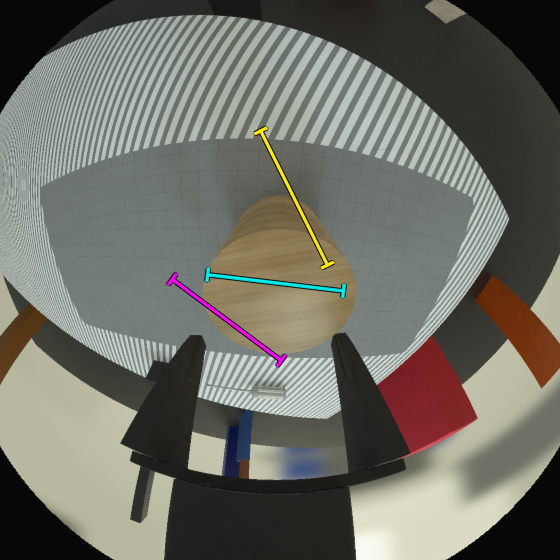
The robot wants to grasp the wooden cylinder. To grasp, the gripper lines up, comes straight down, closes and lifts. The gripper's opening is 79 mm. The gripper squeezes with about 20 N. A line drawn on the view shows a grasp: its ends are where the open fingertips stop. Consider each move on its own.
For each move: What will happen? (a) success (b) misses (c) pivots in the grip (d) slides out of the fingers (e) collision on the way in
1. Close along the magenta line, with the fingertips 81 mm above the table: d
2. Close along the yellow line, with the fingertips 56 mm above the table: e
